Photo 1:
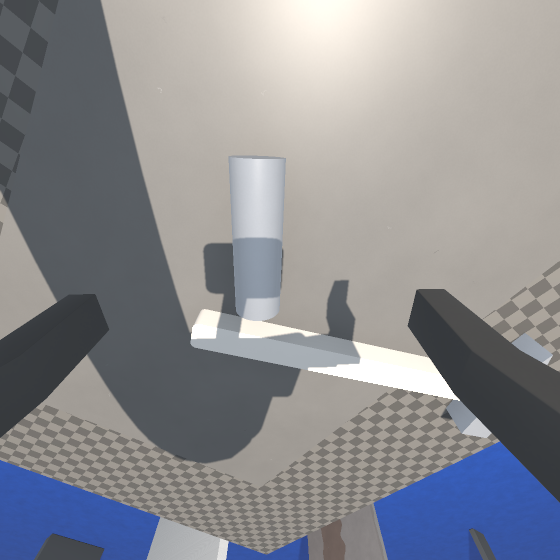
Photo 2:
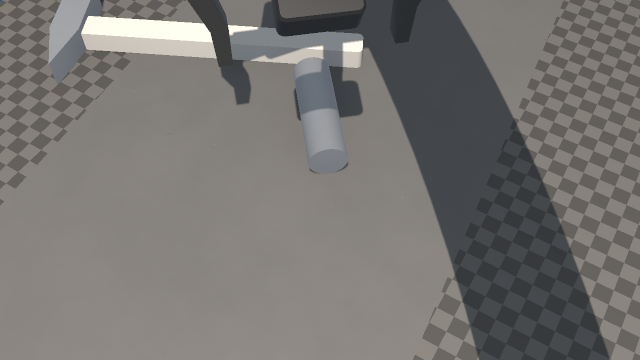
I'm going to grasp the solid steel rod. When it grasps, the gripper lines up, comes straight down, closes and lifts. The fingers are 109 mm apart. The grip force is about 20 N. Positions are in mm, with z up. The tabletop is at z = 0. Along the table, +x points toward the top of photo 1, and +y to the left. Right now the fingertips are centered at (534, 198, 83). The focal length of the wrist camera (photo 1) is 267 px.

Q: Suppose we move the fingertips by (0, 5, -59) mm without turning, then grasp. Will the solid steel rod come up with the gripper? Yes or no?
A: No
